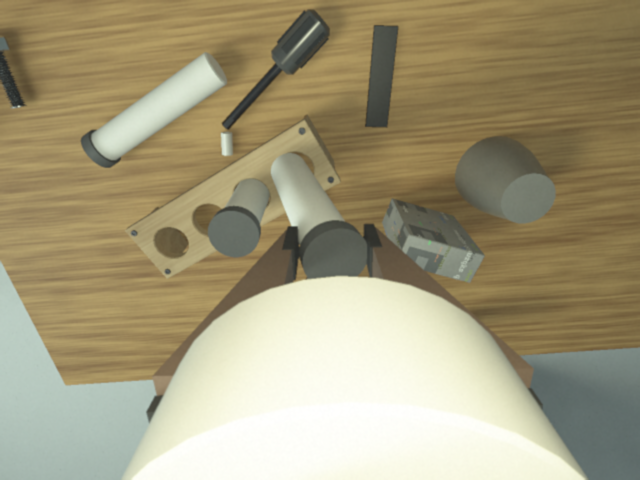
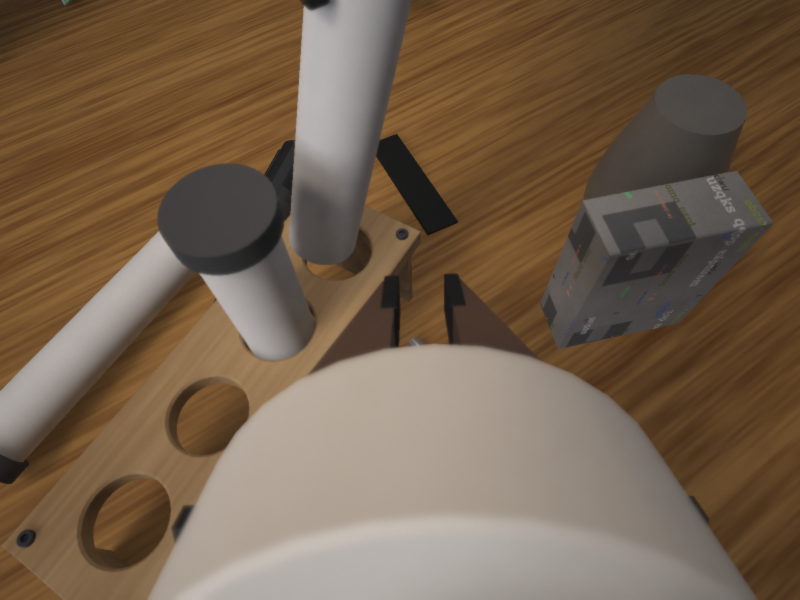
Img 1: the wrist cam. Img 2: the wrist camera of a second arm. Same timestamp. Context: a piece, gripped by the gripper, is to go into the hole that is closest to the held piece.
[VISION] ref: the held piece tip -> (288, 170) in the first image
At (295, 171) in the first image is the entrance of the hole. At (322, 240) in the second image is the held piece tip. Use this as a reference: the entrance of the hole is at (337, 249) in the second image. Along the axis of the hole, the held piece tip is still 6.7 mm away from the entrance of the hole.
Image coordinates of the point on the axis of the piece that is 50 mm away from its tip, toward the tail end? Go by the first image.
(303, 197)
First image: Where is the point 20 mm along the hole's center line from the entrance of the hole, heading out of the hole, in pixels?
(293, 179)
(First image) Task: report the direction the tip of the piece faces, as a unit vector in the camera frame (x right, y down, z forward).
[-0.23, -0.48, 0.85]
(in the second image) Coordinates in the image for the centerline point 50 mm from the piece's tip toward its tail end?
(337, 137)
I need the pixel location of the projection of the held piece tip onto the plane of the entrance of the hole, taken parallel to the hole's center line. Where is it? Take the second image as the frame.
(325, 249)
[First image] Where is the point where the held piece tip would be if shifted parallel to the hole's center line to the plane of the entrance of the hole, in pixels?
(289, 167)
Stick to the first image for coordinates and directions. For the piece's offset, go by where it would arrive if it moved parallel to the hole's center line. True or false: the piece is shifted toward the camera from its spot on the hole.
True
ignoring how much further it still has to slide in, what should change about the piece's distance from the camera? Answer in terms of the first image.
make it farther
